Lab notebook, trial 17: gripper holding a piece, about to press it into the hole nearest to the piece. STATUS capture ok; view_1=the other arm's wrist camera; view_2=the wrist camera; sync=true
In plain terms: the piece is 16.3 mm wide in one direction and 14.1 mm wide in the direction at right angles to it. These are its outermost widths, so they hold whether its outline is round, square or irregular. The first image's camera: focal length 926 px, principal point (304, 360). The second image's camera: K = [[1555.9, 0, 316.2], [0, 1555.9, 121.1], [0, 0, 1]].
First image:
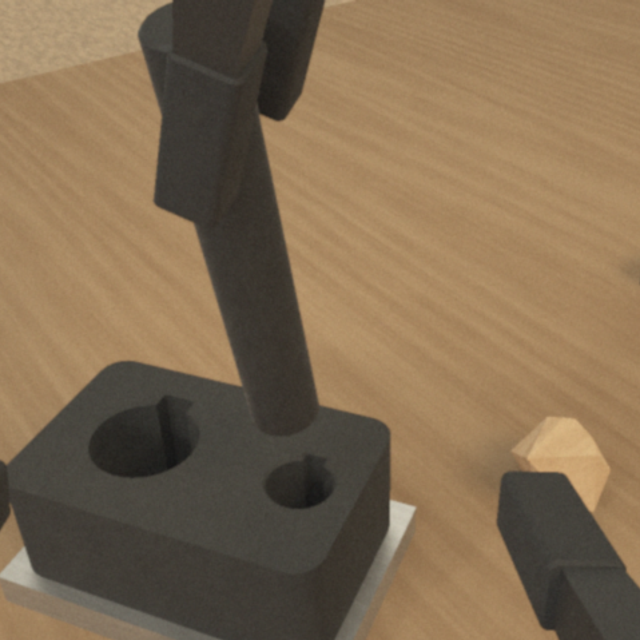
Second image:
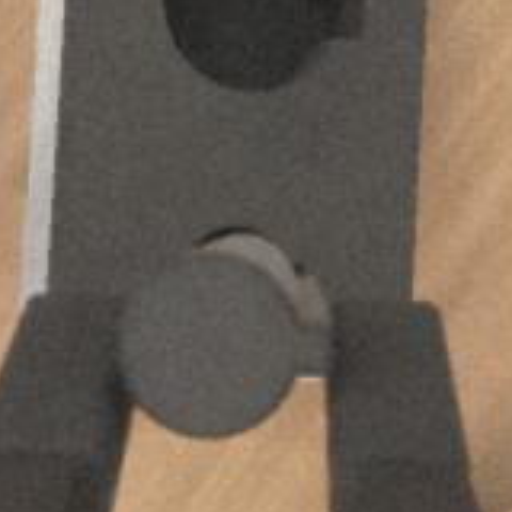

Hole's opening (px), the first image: (299, 482)
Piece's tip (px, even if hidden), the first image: (285, 410)
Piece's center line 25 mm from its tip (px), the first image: (264, 325)
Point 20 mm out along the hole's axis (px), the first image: (294, 411)
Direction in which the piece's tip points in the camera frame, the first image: [0.14, 0.66, 0.73]
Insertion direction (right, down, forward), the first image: [0.05, 0.81, 0.59]
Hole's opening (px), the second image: (237, 280)
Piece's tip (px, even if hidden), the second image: (242, 288)
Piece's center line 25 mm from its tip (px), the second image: (235, 300)
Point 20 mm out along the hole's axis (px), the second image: (266, 289)
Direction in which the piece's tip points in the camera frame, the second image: [-0.02, 0.06, 1.00]
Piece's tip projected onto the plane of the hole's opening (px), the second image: (210, 278)
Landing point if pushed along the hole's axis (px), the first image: (291, 493)
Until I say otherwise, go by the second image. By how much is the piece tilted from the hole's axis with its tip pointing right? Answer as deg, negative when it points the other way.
13
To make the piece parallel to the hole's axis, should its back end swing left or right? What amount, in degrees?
Right, 13°
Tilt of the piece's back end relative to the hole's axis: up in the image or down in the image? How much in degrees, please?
Up, 1°
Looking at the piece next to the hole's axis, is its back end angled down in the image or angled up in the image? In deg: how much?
Up, 1°
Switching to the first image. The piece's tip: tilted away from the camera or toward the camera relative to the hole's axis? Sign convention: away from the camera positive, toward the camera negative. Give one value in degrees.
12
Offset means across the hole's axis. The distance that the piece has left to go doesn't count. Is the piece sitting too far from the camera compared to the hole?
No
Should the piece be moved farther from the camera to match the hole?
Yes
